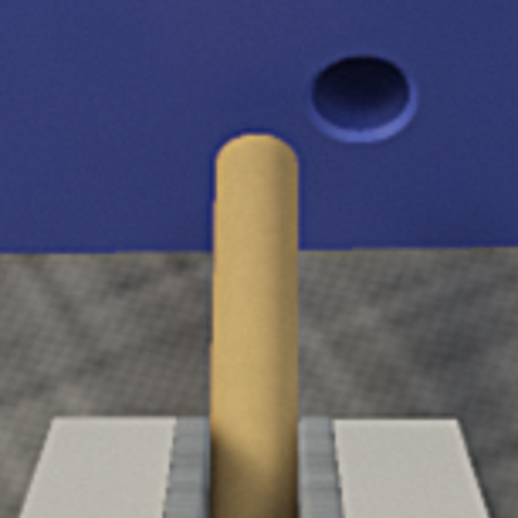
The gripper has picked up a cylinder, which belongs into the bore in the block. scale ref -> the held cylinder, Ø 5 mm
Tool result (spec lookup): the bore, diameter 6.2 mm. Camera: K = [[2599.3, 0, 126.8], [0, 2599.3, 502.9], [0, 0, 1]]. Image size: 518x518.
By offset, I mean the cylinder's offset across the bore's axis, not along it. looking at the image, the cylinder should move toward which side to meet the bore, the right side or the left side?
the right side
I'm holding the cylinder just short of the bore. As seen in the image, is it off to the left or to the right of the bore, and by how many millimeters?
To the left, 6.5 mm
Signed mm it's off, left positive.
6.5 mm
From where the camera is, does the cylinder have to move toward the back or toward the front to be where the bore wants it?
front
